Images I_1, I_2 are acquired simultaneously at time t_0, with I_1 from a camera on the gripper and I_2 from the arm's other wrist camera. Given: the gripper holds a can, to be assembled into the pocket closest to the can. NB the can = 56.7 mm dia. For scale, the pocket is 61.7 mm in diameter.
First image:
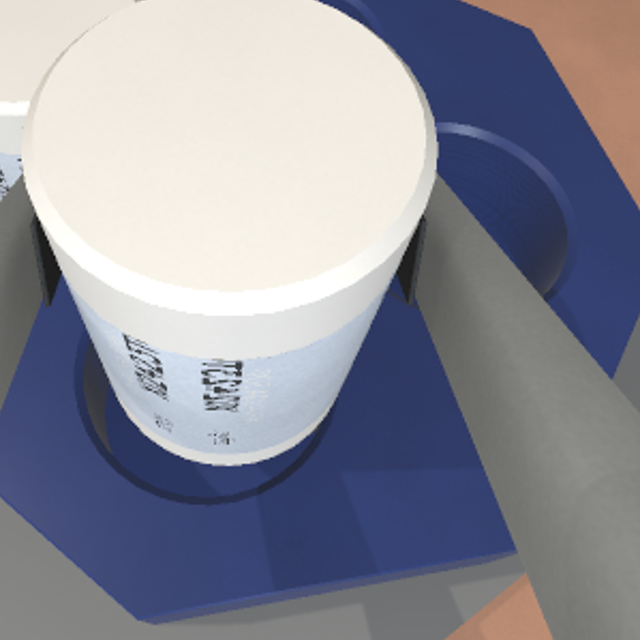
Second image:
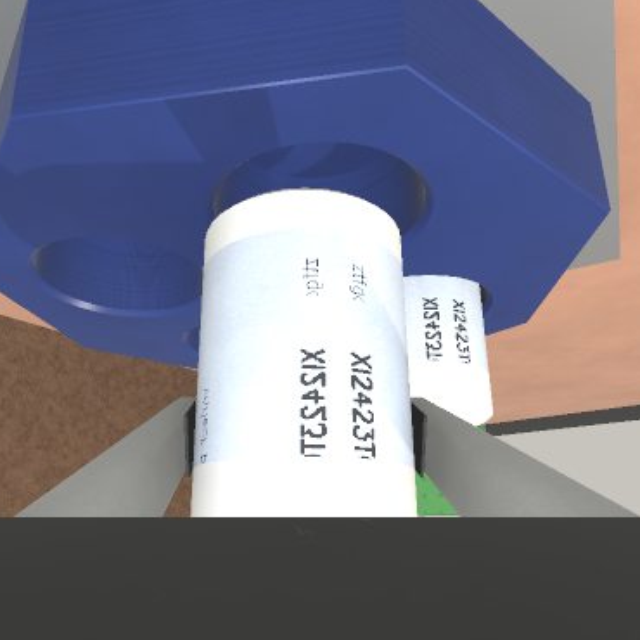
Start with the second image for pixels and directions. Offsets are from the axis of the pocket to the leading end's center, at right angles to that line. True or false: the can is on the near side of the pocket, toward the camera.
False
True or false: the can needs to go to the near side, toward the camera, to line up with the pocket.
True
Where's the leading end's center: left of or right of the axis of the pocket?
left
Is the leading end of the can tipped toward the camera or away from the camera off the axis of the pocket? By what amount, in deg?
away, 1°
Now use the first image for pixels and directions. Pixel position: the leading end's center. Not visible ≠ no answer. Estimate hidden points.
(226, 343)
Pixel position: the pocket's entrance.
(206, 361)
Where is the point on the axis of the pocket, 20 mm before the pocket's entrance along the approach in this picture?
(204, 329)
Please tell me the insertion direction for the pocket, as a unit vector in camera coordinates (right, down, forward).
[0.02, 0.55, 0.84]
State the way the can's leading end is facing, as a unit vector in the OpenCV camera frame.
[0.01, 0.54, 0.84]
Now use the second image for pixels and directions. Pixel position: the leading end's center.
(301, 243)
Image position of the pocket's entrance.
(318, 218)
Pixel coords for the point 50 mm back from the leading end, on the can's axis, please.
(302, 407)
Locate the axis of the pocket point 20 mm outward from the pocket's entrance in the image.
(319, 280)
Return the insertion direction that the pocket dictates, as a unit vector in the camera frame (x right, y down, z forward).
[0.00, -0.96, 0.27]
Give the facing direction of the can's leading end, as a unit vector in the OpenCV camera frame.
[0.01, -0.96, 0.28]
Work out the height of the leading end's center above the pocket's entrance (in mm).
6.8 mm
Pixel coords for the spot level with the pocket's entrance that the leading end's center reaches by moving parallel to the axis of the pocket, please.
(301, 222)
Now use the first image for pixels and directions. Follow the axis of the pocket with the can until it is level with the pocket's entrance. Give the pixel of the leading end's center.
(226, 353)
